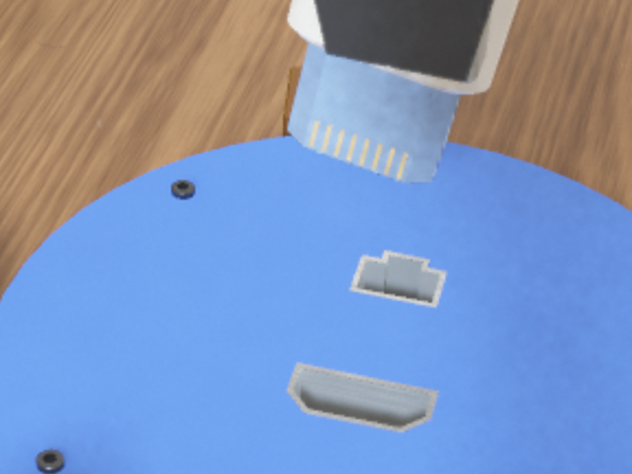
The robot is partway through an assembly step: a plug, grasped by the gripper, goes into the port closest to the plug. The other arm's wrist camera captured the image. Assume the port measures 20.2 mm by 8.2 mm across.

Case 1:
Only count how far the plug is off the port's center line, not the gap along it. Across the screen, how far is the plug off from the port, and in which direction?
2.5 mm to the left
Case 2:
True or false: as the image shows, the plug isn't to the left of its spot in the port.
False
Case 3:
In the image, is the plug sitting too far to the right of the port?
No
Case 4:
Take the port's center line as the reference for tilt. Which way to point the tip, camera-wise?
Away from the camera.
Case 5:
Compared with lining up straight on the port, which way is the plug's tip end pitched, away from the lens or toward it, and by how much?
Toward the lens, 11.6°
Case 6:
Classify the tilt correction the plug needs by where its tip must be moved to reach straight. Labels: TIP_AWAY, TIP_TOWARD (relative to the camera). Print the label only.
TIP_AWAY
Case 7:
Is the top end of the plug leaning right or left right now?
Right
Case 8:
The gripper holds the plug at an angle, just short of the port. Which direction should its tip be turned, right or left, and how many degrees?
Right, 11.3 degrees
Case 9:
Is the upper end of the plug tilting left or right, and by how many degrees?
Right, 11.3 degrees
